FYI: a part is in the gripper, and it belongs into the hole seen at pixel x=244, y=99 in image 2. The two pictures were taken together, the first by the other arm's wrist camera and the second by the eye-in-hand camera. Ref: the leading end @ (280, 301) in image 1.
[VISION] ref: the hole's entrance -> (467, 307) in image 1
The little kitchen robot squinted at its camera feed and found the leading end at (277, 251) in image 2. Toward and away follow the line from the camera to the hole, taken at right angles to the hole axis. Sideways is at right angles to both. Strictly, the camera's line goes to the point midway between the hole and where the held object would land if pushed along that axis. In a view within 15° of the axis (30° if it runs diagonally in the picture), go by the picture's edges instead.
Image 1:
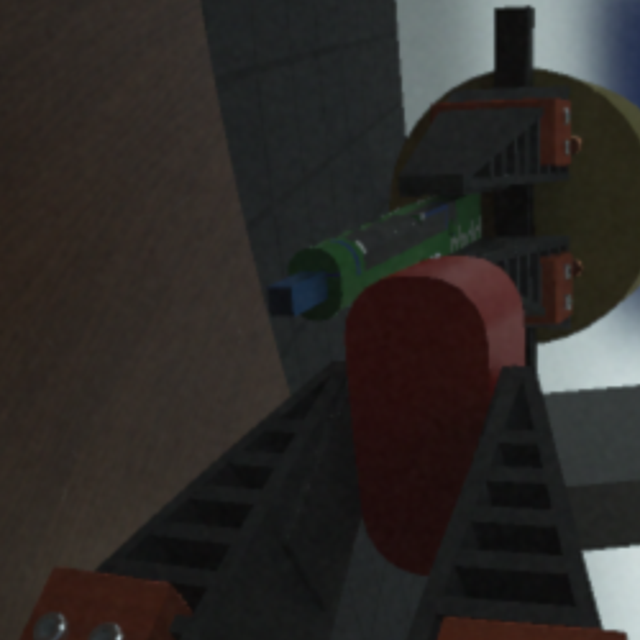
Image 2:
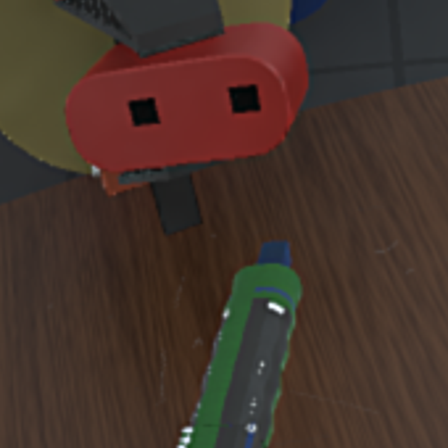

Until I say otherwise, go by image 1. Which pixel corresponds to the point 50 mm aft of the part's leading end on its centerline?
(399, 243)
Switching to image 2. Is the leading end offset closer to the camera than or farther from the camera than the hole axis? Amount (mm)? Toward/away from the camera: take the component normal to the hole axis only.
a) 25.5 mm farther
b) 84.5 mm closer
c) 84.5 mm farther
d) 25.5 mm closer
a
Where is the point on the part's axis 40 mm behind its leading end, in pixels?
(239, 393)
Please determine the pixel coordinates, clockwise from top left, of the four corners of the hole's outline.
(227, 87), (256, 84), (261, 111), (232, 114)
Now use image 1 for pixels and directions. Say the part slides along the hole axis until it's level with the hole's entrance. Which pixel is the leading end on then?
(279, 302)
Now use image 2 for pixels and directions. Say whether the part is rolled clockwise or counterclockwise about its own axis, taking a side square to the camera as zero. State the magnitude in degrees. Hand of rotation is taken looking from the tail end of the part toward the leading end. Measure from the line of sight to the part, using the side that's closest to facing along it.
counterclockwise, 23 degrees
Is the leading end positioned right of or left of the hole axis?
right
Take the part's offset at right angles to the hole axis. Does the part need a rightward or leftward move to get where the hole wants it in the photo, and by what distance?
Leftward, 16.5 mm
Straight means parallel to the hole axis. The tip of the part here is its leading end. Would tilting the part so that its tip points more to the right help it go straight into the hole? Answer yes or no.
yes
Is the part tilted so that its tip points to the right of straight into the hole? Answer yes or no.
no
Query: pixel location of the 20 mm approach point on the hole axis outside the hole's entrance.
(214, 150)
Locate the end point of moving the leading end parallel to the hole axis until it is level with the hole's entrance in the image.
(277, 250)
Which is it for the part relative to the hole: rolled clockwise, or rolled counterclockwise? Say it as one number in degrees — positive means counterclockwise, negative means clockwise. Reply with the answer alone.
-1
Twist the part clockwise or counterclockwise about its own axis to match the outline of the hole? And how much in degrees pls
counterclockwise, 1 degree
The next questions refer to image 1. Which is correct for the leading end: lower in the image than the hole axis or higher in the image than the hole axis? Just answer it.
higher
